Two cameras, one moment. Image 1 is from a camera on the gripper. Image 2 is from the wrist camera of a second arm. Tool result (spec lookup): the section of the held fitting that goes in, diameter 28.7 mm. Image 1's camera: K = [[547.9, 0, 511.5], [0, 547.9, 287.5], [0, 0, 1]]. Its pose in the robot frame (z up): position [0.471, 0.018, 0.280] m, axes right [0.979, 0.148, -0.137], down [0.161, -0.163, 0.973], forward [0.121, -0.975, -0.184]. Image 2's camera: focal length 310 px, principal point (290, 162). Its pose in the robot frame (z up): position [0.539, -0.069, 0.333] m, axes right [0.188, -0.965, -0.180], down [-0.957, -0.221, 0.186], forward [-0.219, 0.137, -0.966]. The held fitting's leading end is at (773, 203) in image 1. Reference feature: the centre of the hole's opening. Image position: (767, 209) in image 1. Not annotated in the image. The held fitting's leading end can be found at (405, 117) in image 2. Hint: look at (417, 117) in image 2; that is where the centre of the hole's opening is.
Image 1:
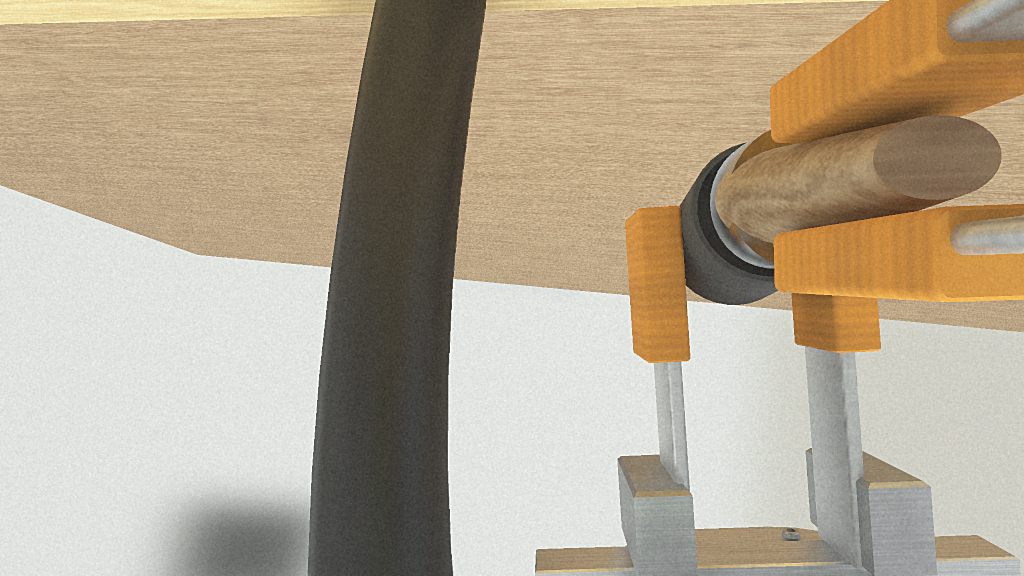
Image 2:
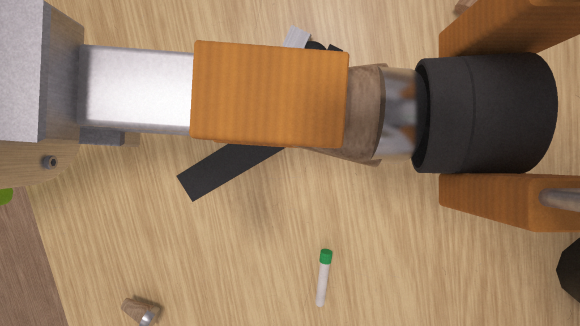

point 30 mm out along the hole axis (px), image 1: (833, 149)
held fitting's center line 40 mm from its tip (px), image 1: (904, 166)
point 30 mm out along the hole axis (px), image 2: (318, 120)
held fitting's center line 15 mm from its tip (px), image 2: (357, 114)
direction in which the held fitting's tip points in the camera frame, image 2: [1.00, 0.06, 0.04]
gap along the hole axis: 0.0034 m
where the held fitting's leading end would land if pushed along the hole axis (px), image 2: (417, 117)
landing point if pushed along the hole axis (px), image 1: (767, 208)

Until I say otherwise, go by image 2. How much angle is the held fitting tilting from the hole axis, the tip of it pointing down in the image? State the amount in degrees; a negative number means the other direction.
5

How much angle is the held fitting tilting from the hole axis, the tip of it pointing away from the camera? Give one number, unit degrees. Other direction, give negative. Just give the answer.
13

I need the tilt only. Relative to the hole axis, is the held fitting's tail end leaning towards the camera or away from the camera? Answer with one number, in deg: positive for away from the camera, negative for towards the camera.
-13
